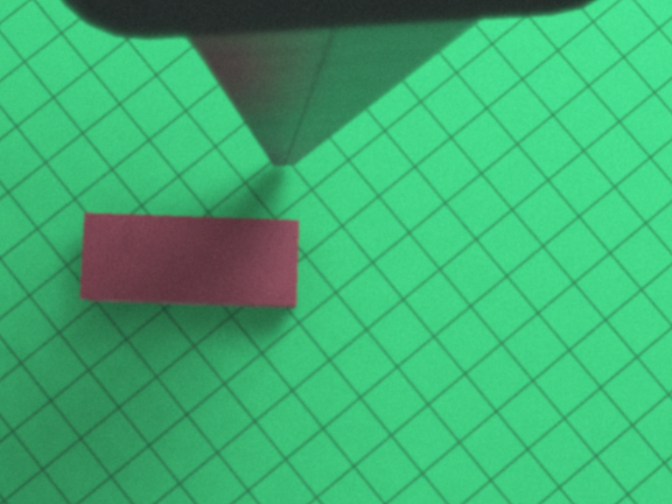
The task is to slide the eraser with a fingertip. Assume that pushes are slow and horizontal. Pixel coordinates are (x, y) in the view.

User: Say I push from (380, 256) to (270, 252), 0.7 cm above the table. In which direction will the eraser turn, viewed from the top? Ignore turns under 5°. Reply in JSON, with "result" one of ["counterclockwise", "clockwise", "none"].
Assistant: {"result": "none"}
